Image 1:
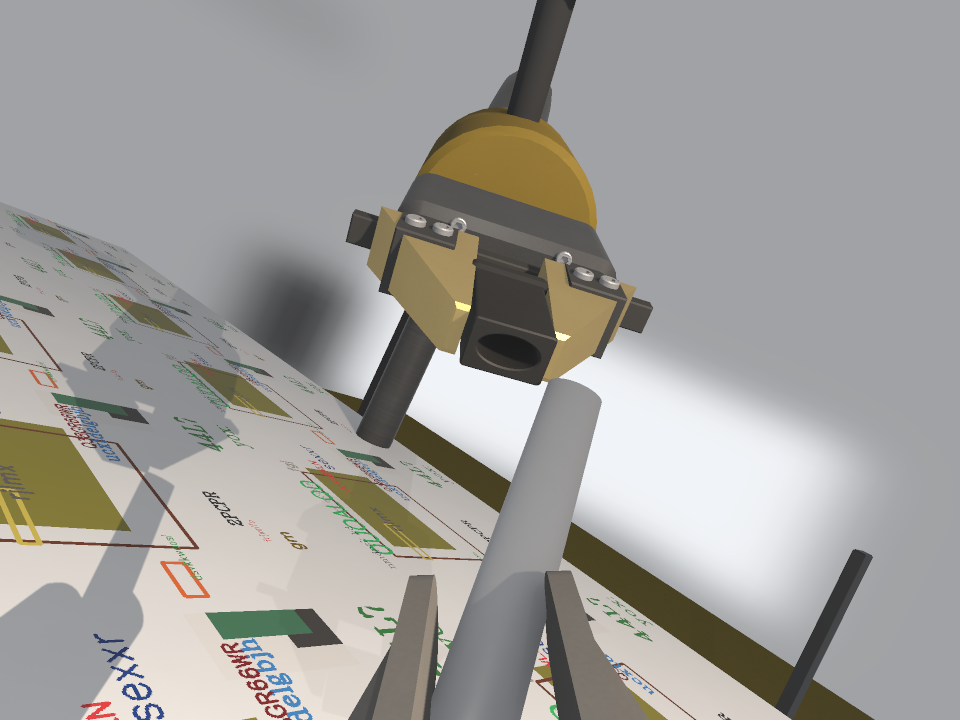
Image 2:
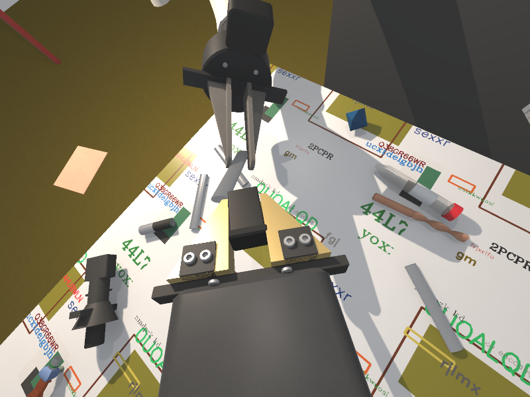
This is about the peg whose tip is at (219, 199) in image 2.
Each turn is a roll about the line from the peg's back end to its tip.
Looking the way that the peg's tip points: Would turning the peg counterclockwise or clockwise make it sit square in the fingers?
Counterclockwise
